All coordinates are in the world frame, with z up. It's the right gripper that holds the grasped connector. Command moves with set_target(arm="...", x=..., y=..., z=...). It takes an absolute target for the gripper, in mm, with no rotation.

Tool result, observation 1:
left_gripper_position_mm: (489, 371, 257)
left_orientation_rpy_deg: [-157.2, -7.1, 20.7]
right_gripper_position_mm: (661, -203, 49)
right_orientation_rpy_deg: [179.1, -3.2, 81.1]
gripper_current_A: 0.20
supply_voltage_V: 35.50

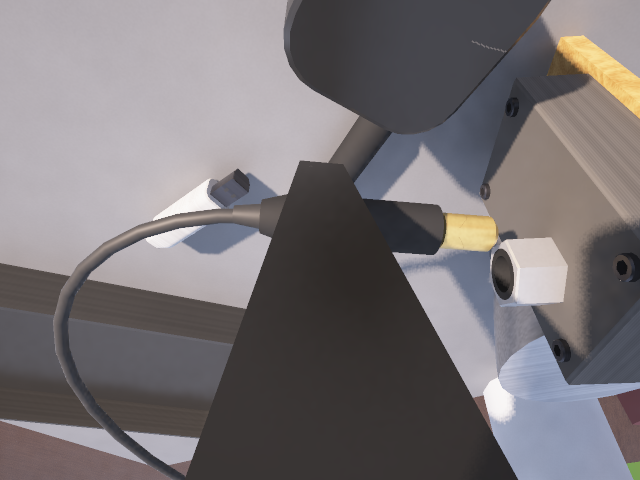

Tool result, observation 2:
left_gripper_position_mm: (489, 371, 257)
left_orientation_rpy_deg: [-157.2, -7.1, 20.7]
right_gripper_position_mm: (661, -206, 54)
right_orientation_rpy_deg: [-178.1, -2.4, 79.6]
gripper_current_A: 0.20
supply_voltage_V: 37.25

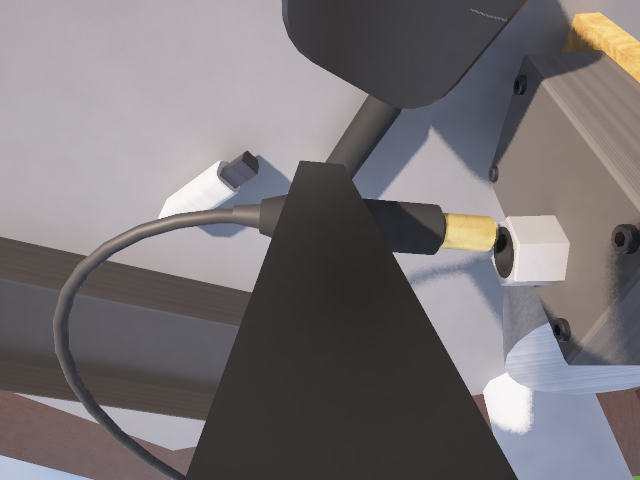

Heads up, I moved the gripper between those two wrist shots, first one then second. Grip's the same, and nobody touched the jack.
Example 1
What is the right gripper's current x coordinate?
661 mm
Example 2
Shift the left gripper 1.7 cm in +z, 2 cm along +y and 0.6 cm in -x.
set_target(arm="left", x=483, y=391, z=274)
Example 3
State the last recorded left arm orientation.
[-157.2, -7.1, 20.7]
